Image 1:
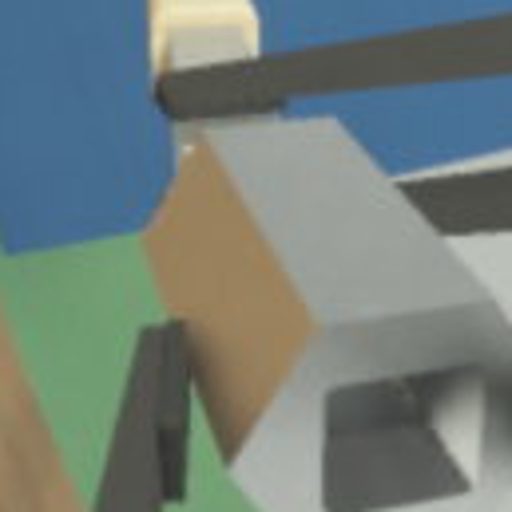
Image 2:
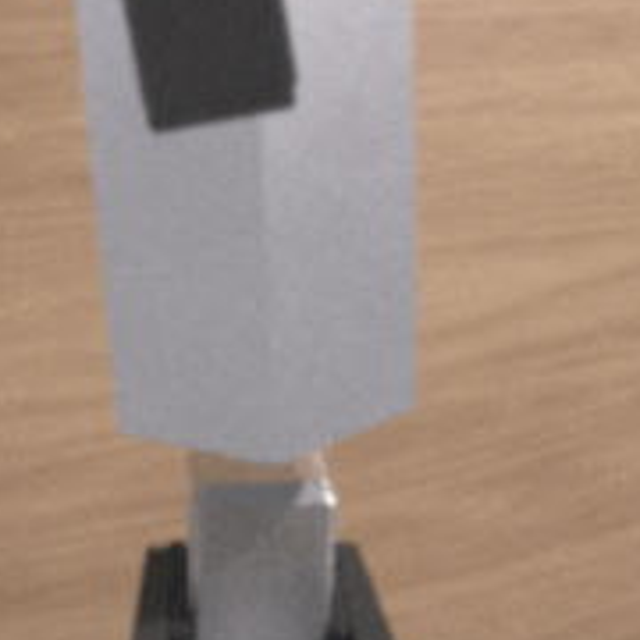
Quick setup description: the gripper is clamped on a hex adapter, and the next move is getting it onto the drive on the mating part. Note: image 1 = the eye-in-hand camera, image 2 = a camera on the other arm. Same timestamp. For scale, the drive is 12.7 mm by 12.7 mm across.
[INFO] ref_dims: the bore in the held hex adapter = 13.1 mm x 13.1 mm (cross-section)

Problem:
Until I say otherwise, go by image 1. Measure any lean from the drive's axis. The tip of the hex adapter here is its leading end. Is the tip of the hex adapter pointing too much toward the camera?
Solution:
Yes
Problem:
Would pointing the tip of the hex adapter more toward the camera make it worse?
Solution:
Yes
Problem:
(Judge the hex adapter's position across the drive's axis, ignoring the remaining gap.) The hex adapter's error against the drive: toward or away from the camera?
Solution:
Away
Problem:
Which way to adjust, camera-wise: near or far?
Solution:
Near.
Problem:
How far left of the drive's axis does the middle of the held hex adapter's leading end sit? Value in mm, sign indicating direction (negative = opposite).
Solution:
-2.7
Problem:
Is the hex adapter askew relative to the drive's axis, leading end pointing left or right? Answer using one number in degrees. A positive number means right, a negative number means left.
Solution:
-7
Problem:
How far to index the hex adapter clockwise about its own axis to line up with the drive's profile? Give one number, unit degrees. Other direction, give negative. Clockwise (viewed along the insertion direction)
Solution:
0
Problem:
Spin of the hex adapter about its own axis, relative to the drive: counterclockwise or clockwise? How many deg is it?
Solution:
0°
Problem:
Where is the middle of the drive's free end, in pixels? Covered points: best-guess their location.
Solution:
(237, 200)
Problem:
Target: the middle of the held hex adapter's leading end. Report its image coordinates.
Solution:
(268, 226)
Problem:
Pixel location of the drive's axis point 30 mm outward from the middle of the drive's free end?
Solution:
(262, 309)
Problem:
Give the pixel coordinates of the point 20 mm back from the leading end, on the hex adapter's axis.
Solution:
(321, 313)
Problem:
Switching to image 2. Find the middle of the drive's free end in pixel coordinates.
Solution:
(259, 462)
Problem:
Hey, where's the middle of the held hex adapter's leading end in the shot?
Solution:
(261, 387)
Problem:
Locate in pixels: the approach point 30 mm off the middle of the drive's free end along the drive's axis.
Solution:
(265, 130)
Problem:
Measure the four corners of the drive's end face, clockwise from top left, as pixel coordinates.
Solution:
(199, 442), (310, 440), (325, 483), (203, 485)
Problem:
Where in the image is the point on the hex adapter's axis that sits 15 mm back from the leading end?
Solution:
(252, 222)
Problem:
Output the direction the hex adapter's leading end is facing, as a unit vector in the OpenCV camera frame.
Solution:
[0.08, 0.96, 0.27]
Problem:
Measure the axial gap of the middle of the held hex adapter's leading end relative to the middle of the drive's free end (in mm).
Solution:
8.1
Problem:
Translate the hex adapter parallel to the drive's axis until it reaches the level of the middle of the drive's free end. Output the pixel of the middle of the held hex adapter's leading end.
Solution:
(259, 473)
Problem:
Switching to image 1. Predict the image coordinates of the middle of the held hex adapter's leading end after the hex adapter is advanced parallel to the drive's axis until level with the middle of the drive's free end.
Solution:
(261, 201)
